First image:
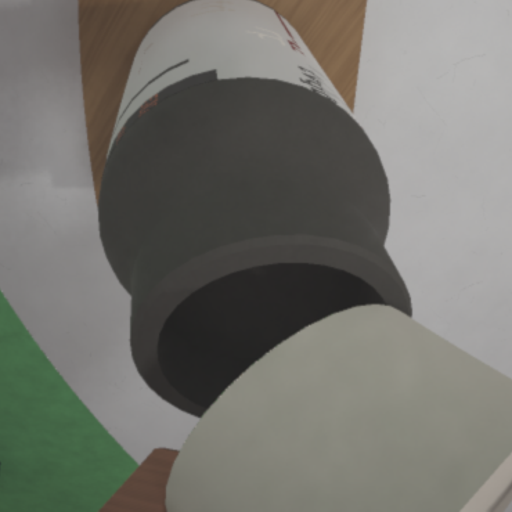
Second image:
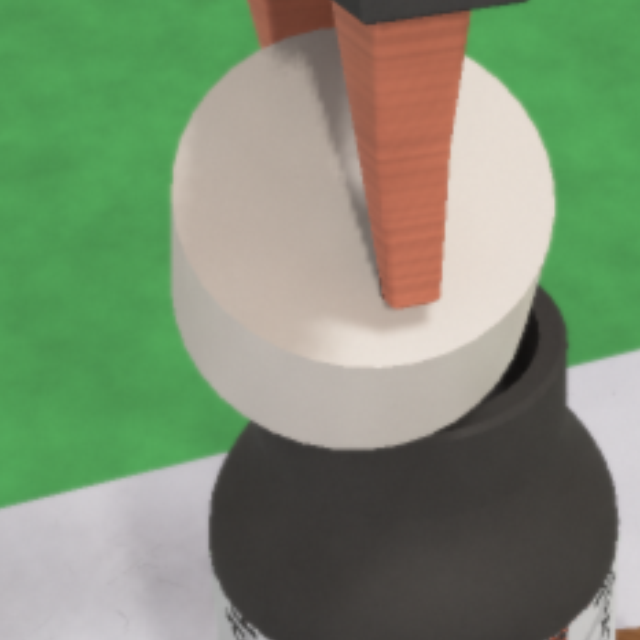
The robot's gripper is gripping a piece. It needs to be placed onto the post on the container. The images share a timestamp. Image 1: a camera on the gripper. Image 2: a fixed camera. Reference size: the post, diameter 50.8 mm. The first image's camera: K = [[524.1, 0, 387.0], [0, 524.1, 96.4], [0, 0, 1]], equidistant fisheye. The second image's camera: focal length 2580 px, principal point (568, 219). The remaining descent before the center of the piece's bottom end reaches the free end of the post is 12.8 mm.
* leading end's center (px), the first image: (306, 436)
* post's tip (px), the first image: (277, 351)
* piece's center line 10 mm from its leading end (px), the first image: (347, 472)
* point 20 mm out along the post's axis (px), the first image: (305, 447)
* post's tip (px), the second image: (409, 334)
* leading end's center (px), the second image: (351, 284)
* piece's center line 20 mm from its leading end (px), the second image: (359, 227)
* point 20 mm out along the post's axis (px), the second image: (406, 234)
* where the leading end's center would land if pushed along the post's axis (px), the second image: (354, 347)
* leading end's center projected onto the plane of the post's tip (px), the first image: (289, 380)

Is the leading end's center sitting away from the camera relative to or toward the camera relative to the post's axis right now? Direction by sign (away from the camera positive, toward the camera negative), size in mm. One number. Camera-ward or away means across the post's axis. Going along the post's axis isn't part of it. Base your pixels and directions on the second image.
-2.8

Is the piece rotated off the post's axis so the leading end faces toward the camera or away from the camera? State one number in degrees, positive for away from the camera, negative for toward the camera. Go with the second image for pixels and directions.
27

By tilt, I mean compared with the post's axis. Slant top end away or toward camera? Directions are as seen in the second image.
away

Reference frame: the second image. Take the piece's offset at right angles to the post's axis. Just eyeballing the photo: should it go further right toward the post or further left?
It should go further right.

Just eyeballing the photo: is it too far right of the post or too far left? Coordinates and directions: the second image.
It's too far left.

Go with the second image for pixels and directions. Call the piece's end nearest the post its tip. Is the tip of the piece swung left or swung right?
It's swung left.

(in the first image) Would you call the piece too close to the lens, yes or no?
No

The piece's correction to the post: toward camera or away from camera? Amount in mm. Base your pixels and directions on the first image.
Toward camera, 9.2 mm.

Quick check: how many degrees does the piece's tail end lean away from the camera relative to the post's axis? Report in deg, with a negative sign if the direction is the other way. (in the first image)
1

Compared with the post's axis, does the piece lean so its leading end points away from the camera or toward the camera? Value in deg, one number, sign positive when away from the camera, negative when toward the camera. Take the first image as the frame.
-1
